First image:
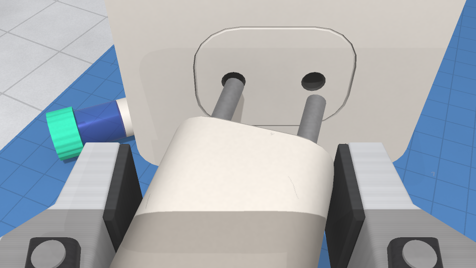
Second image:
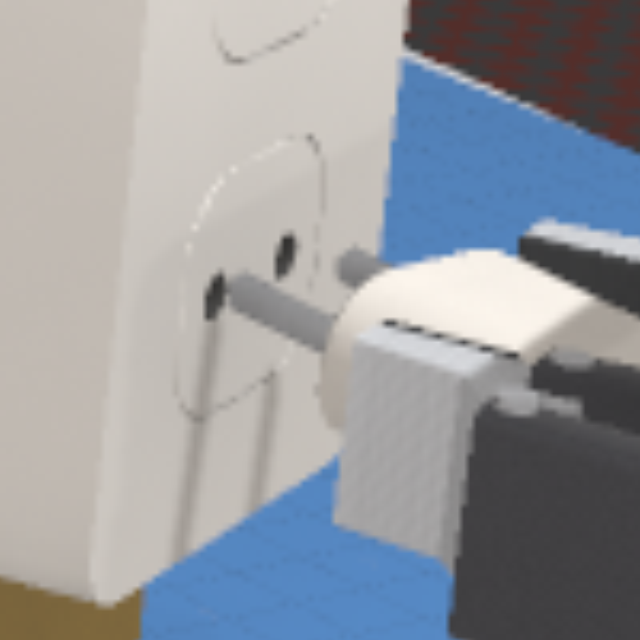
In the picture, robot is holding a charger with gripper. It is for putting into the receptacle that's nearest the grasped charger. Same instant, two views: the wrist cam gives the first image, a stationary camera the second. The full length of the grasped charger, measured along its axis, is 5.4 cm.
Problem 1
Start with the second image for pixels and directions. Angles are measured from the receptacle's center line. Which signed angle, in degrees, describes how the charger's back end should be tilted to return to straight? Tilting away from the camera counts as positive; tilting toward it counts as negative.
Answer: +14°

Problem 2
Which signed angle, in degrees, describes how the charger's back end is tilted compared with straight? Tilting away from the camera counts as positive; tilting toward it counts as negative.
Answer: -14°

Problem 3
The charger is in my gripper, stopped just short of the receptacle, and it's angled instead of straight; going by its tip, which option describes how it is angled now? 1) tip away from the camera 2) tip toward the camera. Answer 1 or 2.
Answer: 1

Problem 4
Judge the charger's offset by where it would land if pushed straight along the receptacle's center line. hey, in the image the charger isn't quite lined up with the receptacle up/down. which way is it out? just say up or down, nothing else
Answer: up

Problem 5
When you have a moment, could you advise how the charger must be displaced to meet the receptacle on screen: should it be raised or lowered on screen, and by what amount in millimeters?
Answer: Lowered, 1.1 mm

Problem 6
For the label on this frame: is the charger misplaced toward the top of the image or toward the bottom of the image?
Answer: Top

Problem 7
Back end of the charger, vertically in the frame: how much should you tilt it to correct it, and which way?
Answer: 10°, up

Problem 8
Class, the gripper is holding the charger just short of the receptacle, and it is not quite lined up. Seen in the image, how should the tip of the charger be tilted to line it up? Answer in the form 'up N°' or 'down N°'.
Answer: down 10°

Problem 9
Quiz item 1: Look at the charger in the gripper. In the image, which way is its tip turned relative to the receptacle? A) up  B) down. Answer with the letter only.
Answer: A
